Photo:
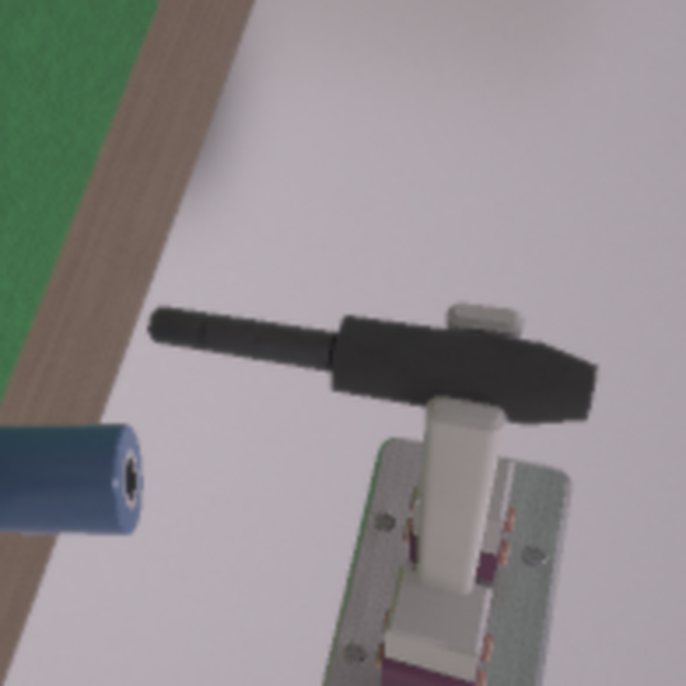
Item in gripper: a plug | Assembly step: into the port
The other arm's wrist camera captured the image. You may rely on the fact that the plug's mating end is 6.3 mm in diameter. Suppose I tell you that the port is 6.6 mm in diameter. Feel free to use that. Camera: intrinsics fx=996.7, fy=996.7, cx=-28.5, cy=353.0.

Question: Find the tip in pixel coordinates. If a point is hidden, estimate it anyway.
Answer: (152,323)
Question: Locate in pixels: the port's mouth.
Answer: (130,479)
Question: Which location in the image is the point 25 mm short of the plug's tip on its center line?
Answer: (305,347)
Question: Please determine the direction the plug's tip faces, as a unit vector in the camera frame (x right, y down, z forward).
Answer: [-0.87, -0.16, 0.47]
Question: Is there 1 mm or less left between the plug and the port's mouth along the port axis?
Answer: yes
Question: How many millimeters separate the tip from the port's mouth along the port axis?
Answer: 0.7 mm
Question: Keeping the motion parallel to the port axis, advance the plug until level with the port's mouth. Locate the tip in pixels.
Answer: (148,323)
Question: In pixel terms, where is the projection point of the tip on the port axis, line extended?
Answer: (134,479)
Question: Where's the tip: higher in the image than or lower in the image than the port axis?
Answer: higher
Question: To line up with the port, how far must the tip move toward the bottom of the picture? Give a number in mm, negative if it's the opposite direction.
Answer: 24.6
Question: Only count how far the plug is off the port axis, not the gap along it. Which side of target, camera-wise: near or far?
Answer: Far.
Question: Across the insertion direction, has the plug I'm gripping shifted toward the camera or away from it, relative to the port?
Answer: It has shifted away from the camera.
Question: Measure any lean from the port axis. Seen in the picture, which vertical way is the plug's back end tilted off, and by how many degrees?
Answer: Down, 12°
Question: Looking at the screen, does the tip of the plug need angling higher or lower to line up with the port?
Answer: Lower
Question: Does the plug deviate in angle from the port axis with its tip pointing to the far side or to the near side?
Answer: far side
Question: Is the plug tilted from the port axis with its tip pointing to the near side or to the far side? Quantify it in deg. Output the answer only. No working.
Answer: far side, 6 deg
